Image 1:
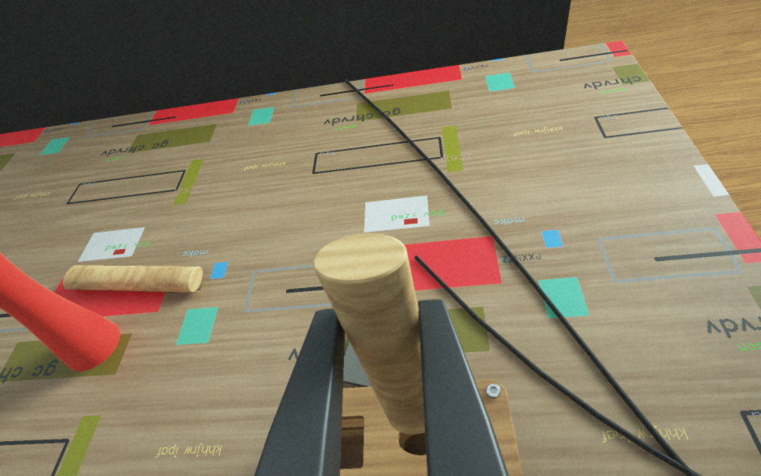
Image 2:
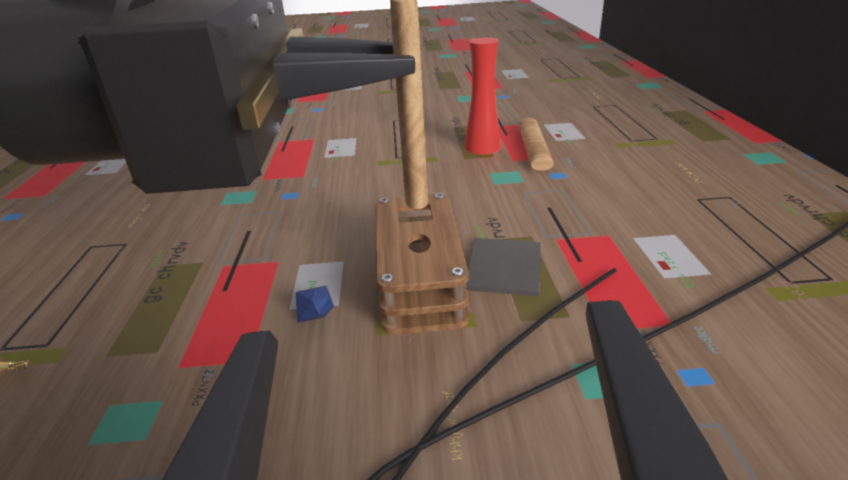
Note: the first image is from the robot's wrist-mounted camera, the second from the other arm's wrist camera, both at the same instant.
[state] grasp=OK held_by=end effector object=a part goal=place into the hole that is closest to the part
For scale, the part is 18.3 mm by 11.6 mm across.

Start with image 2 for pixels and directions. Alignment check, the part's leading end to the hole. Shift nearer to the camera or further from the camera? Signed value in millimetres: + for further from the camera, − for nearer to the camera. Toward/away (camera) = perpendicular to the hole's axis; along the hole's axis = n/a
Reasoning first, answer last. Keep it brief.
Image 2: tip at [416, 201], hole at [419, 243]
Image 1: tip at [414, 417], hole at [421, 438]
Let g be the gap along the axis, d the offset away from image 2's camera, and s the offset to the right in image 2
s ≈ 0.1 mm
In image 2 it looks 21.4 mm out along the axis: 0.84 g + 0.54 d = 21.4
In image 1 it looks 0.0 mm across the axis (right is positive): -0.94 d + 0.33 s = 0.0
Solving: g = 25.5 mm, d = 0.0 mm
=> 0.0
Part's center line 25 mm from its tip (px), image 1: [405, 391]
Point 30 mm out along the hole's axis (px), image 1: [412, 413]
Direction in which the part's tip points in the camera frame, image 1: [0.17, 0.63, 0.76]
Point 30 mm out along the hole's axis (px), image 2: [415, 193]
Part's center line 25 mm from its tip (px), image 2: [413, 156]
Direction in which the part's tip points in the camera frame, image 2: [0.05, 0.84, 0.53]
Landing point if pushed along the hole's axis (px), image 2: [419, 243]
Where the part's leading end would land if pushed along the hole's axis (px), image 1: [421, 437]
